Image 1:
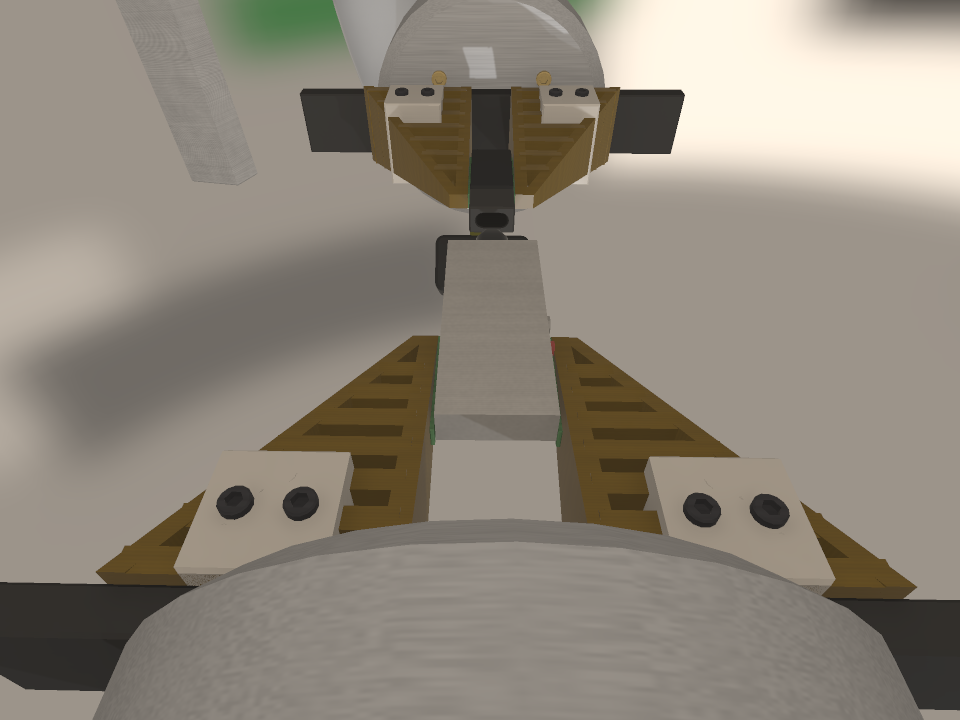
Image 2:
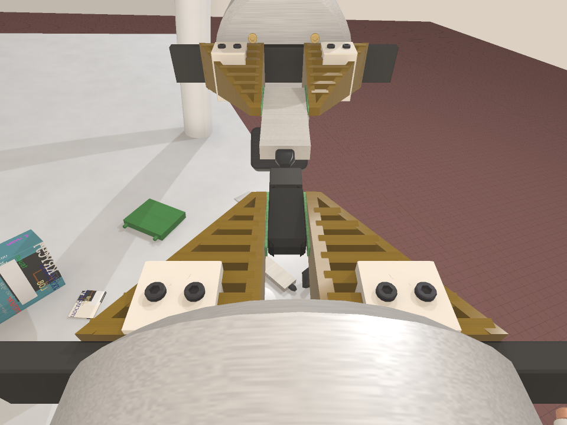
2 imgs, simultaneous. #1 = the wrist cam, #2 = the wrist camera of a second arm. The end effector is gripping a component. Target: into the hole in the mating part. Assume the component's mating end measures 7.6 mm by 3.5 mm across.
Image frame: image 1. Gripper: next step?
It's lined up and straight, so guide it straight in.

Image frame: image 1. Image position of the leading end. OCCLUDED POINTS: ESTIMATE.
(491, 232)

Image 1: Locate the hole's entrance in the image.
(491, 220)

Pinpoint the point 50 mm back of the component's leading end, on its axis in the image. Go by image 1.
(495, 384)

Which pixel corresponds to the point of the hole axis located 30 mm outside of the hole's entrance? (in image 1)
(492, 295)

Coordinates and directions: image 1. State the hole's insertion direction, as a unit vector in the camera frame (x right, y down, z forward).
[0.02, -0.69, 0.73]

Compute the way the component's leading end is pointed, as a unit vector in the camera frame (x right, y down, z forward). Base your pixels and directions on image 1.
[0.01, -0.69, 0.73]

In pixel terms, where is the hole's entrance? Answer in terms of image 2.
(285, 175)

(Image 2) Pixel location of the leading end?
(285, 165)

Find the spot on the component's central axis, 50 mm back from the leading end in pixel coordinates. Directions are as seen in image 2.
(284, 102)

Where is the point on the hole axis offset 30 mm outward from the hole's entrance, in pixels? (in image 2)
(284, 131)

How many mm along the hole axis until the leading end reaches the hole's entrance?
5 mm

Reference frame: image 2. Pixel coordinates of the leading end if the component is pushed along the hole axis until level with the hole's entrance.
(285, 174)

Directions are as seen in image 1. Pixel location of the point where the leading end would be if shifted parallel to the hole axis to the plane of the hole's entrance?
(491, 220)
